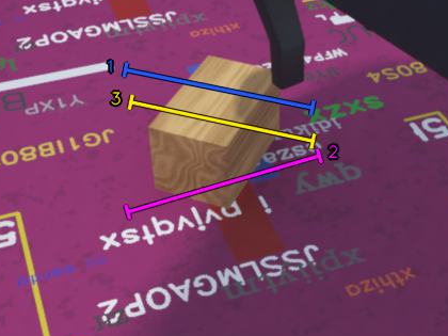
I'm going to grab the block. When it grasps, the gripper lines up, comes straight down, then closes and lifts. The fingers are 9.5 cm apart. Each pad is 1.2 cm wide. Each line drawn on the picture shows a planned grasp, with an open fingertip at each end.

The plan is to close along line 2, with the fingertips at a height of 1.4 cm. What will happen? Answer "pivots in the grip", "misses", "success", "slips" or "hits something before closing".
slips
